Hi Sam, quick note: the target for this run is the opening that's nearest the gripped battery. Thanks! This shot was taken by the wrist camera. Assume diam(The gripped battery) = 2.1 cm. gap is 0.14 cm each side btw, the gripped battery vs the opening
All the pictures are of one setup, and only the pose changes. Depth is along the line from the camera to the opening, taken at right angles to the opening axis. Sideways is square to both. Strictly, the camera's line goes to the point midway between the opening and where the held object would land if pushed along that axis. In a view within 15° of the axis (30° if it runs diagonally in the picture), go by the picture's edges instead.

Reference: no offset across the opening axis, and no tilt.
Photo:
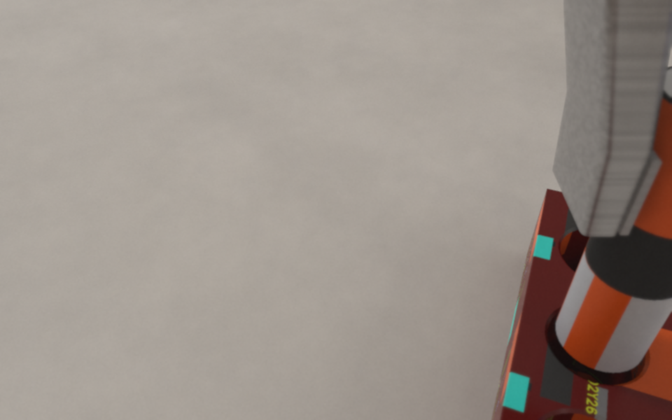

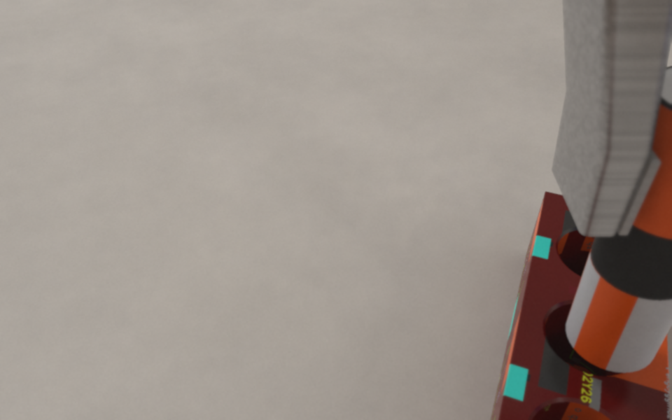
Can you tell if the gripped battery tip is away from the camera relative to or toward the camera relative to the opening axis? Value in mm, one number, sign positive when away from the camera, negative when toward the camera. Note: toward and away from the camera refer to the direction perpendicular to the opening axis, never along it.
-5

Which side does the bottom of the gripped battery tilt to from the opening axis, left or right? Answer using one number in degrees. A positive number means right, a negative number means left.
+2.4

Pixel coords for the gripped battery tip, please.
(609, 336)

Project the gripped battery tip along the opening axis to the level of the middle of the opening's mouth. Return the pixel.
(599, 356)

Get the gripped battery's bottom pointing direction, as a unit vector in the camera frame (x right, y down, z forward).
[0.07, 0.75, 0.66]

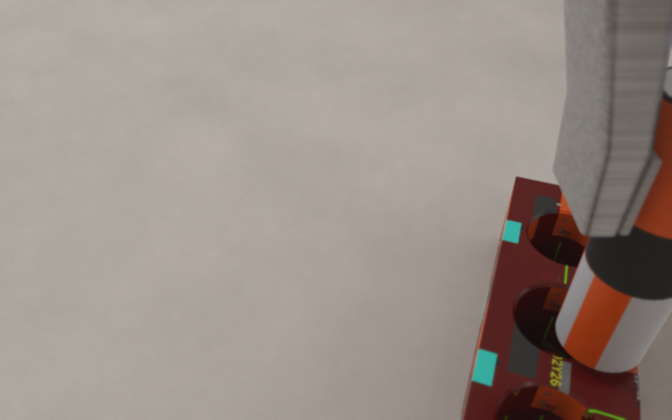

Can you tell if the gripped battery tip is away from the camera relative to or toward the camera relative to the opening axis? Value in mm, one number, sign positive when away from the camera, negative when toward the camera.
-3

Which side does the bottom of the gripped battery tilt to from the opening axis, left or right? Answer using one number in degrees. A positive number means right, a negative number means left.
+0.4

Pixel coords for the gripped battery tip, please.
(598, 336)

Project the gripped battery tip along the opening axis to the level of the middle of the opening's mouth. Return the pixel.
(595, 343)

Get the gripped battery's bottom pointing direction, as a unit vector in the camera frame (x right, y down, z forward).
[0.01, 0.75, 0.66]

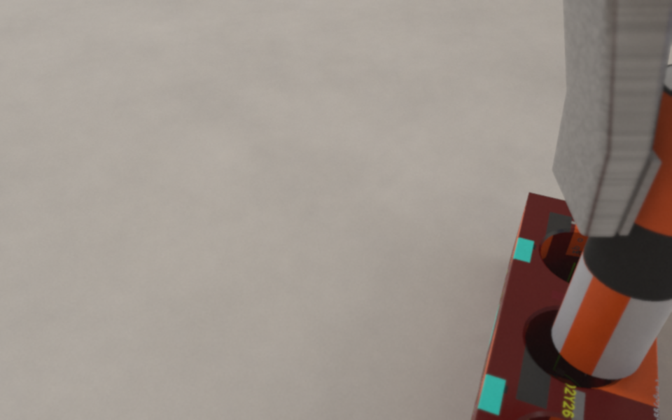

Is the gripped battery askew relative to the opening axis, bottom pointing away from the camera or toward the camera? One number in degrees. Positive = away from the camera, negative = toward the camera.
-1.8

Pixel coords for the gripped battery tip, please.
(595, 343)

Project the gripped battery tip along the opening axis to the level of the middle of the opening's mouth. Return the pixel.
(594, 345)

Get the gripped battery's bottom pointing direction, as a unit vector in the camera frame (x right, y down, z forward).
[-0.02, 0.78, 0.63]

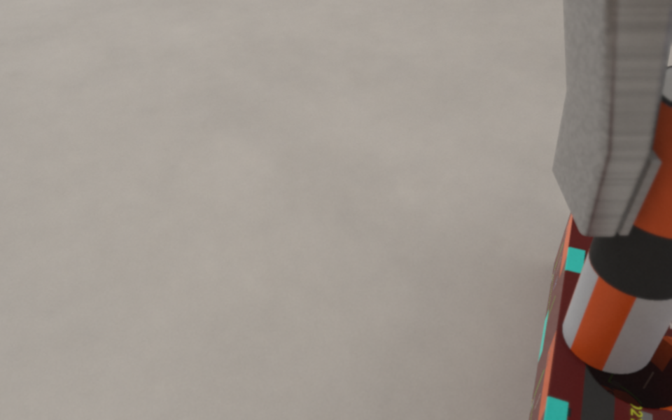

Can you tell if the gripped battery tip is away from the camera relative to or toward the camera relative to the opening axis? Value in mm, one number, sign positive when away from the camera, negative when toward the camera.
+2

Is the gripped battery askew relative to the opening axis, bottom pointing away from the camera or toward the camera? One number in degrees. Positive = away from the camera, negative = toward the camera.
-0.3

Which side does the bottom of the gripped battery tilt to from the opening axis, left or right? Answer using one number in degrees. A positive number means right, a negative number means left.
+0.7

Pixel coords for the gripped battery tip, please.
(606, 338)

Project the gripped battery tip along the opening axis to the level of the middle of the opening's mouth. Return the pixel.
(605, 338)

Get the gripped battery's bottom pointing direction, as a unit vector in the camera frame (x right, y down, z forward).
[0.05, 0.75, 0.66]

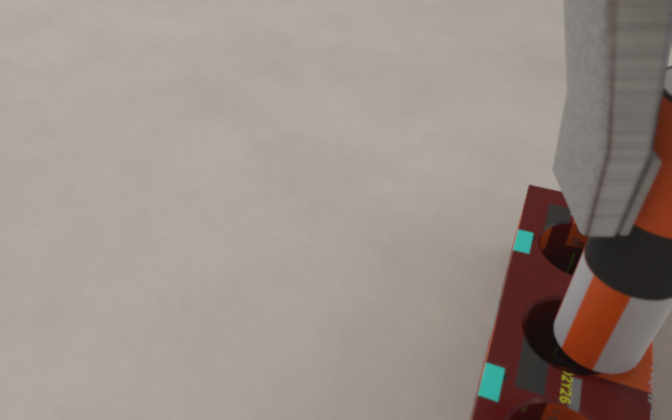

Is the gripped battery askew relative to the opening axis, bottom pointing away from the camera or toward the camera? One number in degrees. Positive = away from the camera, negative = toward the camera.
-0.5

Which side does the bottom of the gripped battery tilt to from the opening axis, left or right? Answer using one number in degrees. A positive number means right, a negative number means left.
-0.4

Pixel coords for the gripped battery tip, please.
(596, 338)

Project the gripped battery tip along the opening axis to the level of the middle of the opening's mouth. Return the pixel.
(594, 342)

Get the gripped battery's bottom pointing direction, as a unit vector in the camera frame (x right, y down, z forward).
[0.00, 0.75, 0.66]

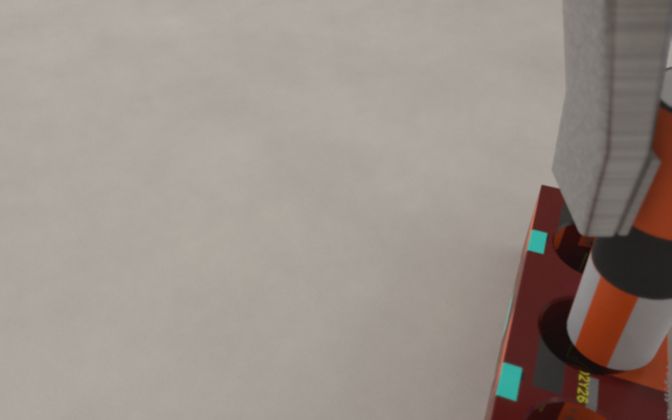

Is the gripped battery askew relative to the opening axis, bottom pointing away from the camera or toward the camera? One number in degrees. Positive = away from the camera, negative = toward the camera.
+2.9

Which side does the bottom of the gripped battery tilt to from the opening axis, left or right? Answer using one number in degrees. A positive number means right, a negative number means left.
+2.3

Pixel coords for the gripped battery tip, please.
(610, 334)

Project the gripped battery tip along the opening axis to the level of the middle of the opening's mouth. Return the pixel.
(606, 341)

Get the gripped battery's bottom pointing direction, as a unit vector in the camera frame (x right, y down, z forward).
[0.08, 0.73, 0.67]

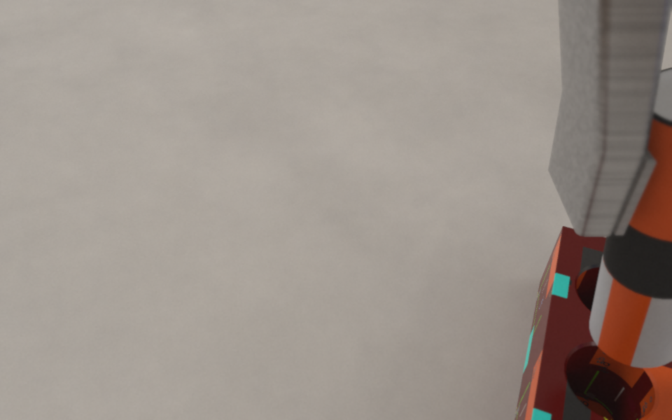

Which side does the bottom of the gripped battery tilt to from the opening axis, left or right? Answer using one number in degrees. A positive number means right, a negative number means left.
+8.4

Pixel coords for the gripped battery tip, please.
(634, 331)

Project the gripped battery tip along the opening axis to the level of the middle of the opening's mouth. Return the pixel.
(603, 378)

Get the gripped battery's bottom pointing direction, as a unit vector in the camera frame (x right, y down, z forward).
[0.19, 0.72, 0.67]
